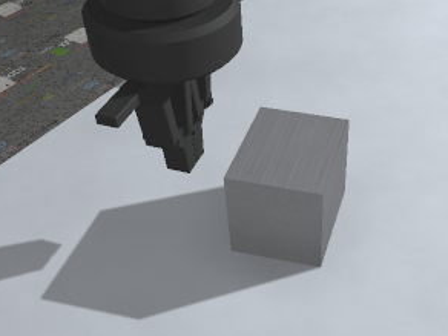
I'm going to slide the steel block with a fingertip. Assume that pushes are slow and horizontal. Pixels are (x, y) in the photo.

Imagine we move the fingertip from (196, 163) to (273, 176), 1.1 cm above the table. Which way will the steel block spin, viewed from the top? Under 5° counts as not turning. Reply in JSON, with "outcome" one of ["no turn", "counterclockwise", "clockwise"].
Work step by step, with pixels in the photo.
In the photo, it goes mostly right.
The center of mass is at (290, 185). Projected to the push's height, it's at (290, 207).
The push's line passes above the center of mass.
Pushing right, above the center of mass, turns it clockwise.
Answer: {"outcome": "clockwise"}
